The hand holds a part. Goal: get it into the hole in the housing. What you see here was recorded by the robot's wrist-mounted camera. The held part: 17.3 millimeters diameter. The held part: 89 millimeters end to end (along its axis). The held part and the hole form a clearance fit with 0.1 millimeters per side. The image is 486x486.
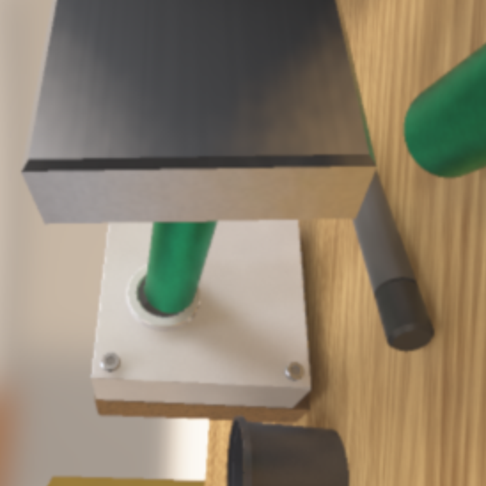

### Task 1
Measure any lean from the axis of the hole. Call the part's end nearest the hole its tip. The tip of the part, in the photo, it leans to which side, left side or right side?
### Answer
left
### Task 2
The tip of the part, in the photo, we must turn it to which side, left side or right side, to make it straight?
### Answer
right
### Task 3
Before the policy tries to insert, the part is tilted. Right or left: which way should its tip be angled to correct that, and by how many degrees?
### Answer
Right, 2 degrees
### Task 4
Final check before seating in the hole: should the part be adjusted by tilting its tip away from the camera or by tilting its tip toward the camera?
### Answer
It should be adjusted by tilting its tip 2° away from the camera.
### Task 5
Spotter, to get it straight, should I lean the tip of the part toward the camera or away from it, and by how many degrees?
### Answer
Away from the camera, 2°
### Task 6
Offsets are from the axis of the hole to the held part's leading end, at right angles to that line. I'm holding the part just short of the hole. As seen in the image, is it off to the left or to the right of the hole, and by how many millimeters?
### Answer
To the right, 2.0 mm
